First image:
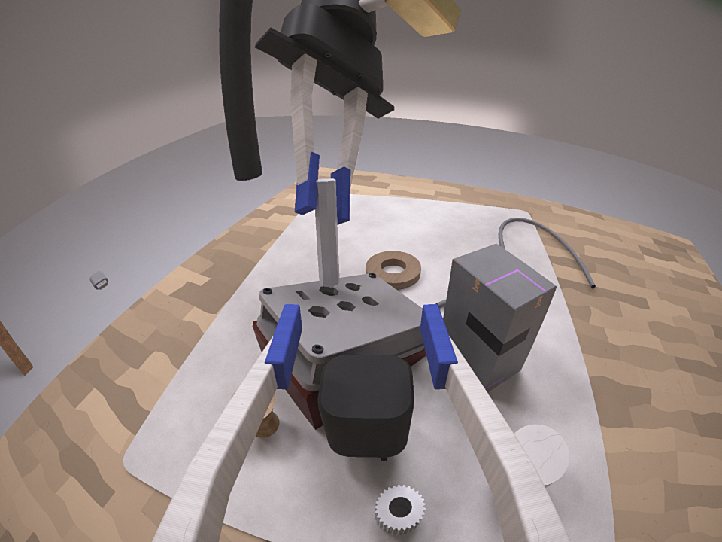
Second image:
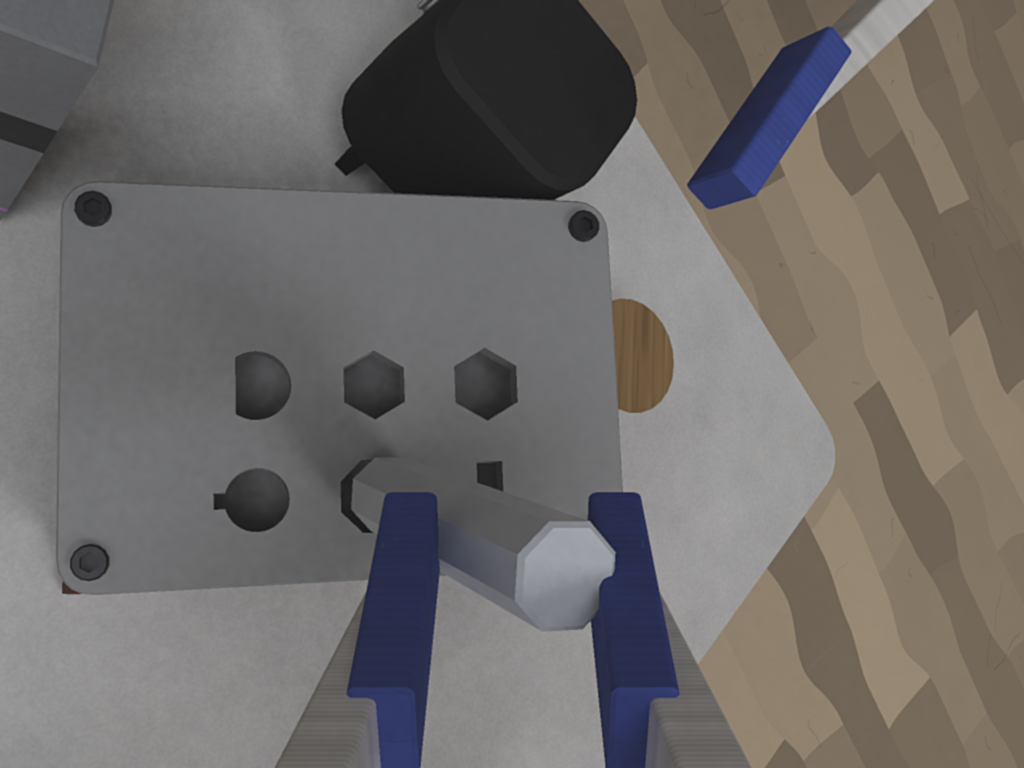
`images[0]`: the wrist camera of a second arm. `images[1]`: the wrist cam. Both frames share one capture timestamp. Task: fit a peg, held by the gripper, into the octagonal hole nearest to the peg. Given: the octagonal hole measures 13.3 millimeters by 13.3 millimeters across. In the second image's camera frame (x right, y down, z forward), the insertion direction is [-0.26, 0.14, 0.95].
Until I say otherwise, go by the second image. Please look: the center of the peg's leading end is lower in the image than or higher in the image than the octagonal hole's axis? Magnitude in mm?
higher, 0.1 mm

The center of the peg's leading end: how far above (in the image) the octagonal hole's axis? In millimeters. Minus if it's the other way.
0.1

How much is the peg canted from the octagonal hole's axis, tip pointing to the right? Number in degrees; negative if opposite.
-9

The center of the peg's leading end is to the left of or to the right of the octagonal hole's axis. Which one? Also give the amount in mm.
right, 0.8 mm

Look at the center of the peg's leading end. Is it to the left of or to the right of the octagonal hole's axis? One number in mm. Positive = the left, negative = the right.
-0.8

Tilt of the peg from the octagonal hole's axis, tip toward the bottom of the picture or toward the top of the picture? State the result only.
up

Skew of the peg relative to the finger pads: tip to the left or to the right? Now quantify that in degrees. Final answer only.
left, 24°
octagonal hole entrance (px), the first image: [329, 290]
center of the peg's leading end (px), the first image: [329, 283]
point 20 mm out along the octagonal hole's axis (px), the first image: [334, 264]
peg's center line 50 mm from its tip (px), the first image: [326, 211]
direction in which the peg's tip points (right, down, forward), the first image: [0.02, 0.93, 0.37]
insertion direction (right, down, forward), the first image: [-0.22, 0.89, 0.40]
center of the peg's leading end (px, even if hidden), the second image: [386, 493]
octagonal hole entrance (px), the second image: [377, 495]
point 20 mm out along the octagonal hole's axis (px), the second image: [394, 490]
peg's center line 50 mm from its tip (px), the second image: [499, 545]
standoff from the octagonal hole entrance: 5.9 mm
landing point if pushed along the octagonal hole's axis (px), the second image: [381, 495]
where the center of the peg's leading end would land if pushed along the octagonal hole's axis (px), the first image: [328, 290]

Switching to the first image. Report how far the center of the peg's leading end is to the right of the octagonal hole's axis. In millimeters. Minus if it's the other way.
-0.6

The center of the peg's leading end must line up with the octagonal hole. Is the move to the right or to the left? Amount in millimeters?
right, 0.6 mm
